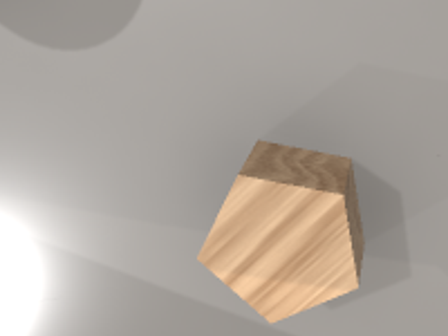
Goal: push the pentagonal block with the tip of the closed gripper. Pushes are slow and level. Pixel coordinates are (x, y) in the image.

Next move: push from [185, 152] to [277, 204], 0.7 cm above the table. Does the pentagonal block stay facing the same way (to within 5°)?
Yes

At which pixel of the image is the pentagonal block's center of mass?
[289, 228]

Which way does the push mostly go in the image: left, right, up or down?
right
